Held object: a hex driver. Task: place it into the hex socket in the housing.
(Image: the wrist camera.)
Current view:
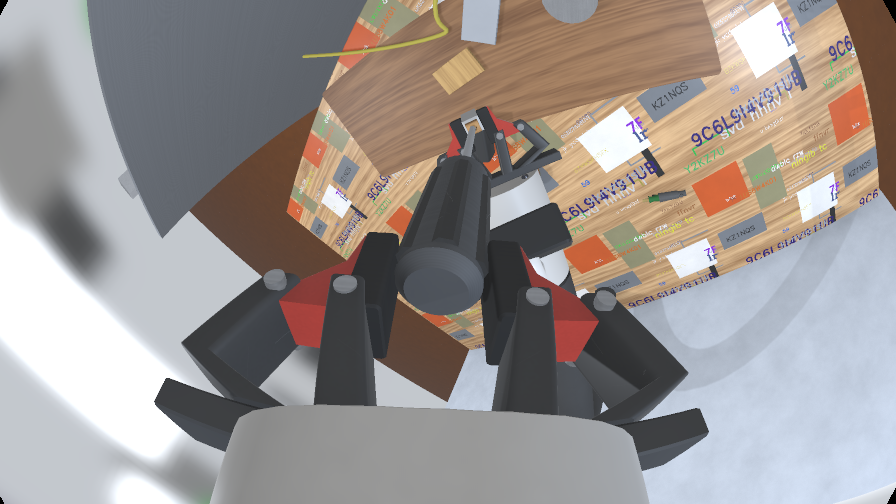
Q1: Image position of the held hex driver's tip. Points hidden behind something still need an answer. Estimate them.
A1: (472, 128)
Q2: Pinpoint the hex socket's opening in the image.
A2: (473, 128)
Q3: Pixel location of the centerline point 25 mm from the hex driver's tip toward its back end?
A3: (470, 140)
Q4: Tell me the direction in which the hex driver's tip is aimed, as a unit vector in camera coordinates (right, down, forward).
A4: [0.13, -0.61, 0.78]
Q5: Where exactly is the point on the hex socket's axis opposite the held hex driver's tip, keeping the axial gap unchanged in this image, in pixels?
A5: (474, 130)
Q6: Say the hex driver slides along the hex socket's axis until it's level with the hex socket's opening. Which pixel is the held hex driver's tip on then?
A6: (472, 126)
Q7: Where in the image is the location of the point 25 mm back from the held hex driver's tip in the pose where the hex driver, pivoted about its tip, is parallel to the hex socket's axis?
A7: (475, 138)
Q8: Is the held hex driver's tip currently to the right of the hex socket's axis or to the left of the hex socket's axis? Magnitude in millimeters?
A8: 1.1 mm left
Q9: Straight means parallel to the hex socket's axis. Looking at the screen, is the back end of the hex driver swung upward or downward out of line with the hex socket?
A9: downward
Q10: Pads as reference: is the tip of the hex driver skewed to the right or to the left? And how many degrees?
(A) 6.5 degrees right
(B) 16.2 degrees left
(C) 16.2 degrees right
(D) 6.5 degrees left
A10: A
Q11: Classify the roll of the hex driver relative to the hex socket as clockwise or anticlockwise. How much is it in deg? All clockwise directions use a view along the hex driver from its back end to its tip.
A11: Hard to tell from this view: somewhere between 37.0 degrees clockwise and 1.0 degrees anticlockwise. A closer look or another angle would help.
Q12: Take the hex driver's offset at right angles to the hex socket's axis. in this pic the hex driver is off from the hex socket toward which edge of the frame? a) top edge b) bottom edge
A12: a
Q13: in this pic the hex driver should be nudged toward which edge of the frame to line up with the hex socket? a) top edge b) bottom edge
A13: b
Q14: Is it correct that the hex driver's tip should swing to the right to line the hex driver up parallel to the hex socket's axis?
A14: no
